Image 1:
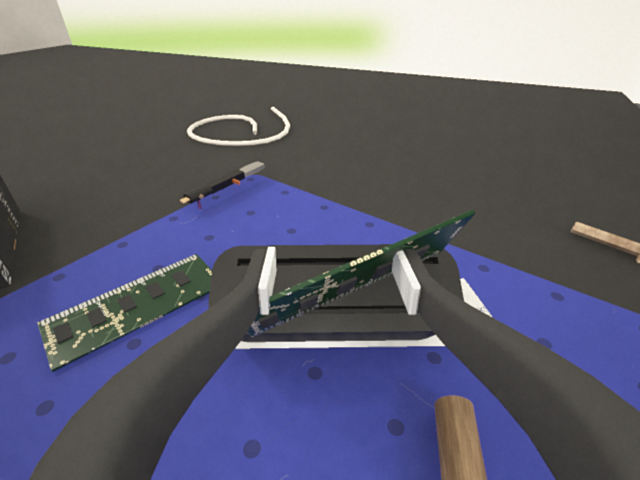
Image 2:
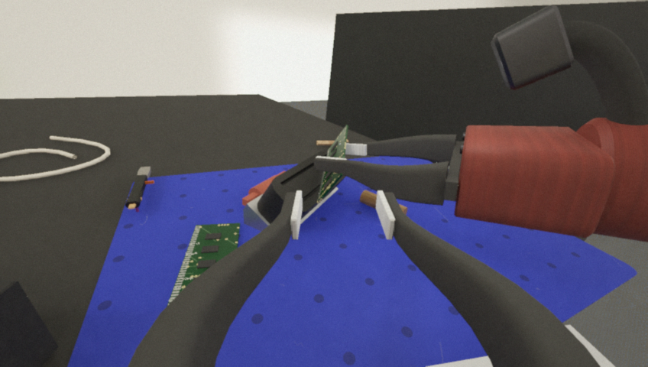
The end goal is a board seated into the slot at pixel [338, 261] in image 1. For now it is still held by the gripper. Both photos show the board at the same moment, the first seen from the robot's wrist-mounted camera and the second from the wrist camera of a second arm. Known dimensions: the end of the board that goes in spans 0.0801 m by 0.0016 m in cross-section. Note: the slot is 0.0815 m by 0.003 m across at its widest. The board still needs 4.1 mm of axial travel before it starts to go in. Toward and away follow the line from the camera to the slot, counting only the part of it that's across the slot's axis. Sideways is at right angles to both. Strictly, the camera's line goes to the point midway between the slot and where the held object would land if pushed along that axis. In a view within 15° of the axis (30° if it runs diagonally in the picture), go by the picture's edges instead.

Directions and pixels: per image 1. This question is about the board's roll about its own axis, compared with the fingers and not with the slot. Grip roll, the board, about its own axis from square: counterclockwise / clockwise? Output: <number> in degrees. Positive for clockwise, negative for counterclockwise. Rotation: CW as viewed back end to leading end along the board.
-25
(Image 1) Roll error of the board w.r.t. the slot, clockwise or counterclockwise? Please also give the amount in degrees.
counterclockwise, 24°
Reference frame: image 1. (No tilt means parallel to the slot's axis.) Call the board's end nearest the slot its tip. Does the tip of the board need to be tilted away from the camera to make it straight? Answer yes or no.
yes
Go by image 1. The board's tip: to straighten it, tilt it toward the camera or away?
Away, by 2°.
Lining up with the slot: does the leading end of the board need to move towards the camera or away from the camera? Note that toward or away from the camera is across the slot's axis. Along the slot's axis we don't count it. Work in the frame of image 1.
away
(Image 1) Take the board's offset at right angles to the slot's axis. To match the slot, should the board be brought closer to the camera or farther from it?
Farther
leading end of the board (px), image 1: [350, 290]
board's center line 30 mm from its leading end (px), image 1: [361, 262]
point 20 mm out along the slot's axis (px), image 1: [342, 242]
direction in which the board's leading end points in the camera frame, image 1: [-0.02, 0.42, 0.91]
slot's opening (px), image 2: [308, 167]
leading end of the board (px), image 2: [323, 173]
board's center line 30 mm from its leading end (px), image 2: [342, 149]
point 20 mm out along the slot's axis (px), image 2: [320, 151]
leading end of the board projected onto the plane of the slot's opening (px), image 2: [321, 176]
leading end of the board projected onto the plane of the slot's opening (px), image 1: [349, 293]
